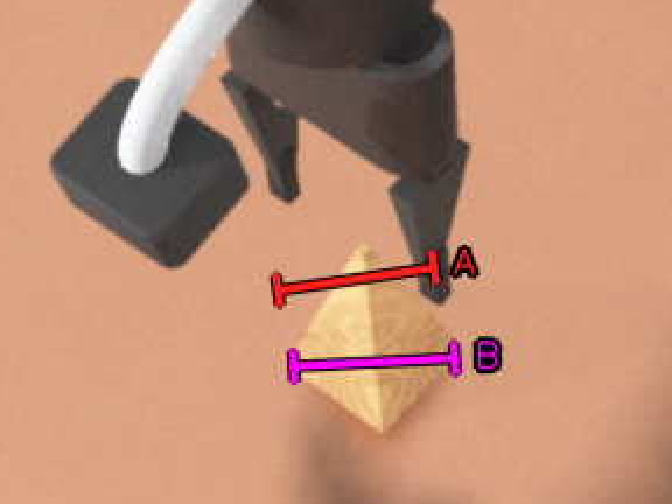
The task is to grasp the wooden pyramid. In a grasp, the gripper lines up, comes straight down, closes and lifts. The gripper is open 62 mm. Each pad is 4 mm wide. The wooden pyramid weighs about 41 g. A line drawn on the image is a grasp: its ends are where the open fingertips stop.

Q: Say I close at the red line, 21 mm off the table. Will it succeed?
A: No.
